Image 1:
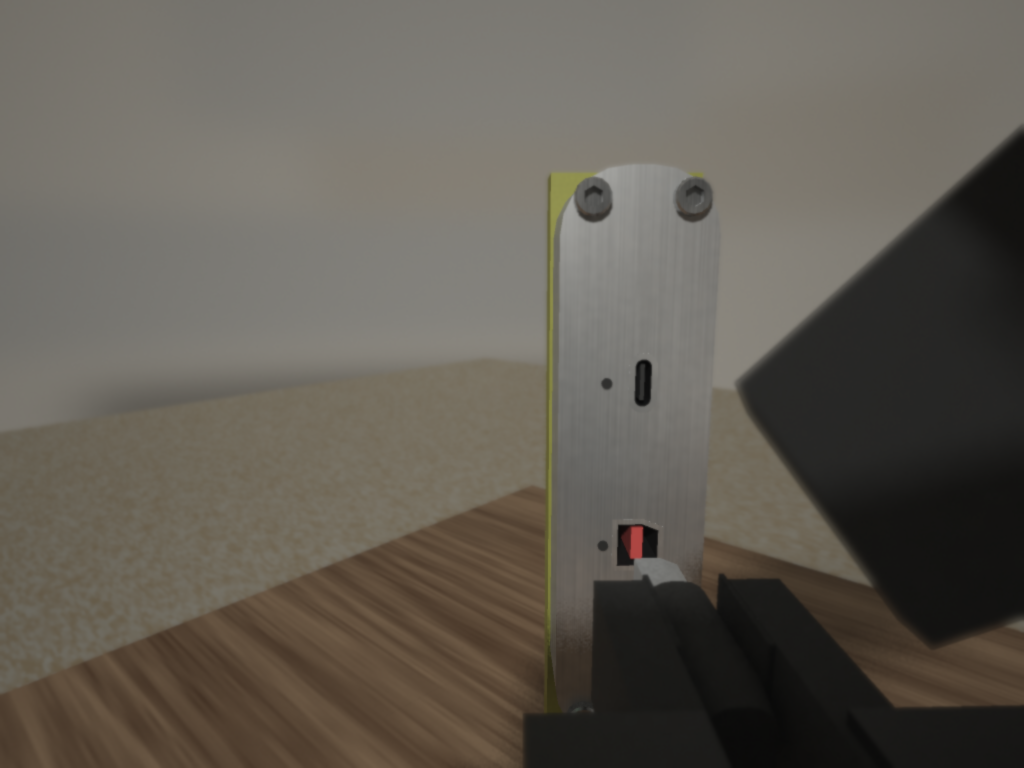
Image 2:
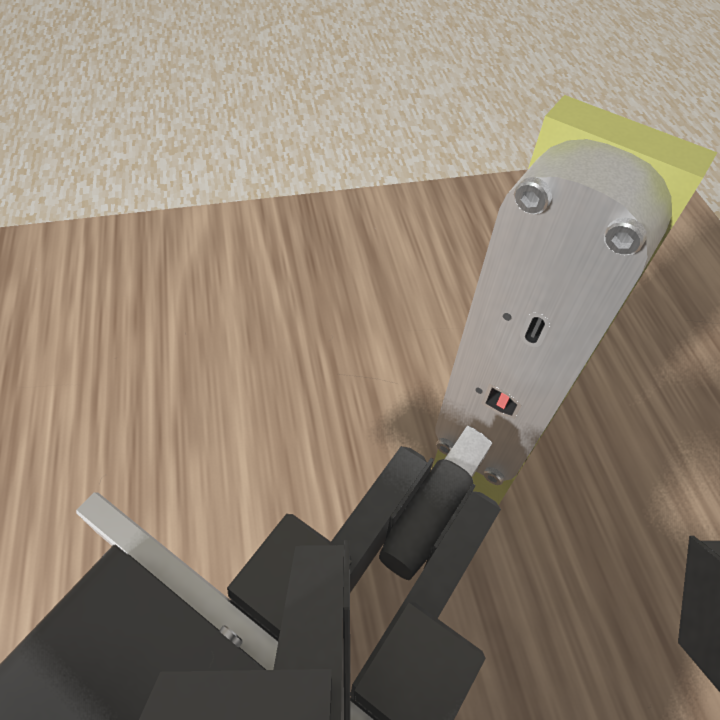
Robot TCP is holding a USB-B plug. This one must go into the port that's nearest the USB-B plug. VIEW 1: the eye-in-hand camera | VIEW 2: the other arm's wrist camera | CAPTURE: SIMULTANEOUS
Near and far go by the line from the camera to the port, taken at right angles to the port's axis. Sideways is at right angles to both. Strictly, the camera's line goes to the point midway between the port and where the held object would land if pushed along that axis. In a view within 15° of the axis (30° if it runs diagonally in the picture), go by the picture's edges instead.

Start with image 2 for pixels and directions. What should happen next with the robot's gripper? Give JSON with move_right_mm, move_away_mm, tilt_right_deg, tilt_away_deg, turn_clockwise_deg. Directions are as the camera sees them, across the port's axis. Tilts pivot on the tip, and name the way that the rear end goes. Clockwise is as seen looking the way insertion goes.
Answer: {"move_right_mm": 0.0, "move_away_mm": 0.0, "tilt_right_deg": 0, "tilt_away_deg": 0, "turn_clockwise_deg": 0}
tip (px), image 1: (654, 579)
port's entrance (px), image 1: (637, 544)
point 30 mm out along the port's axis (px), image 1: (682, 635)
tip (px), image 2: (477, 439)
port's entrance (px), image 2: (501, 402)
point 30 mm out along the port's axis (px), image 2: (444, 489)
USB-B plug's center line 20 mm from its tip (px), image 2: (437, 500)
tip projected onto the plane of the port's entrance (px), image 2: (501, 402)
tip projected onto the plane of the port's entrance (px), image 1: (637, 544)
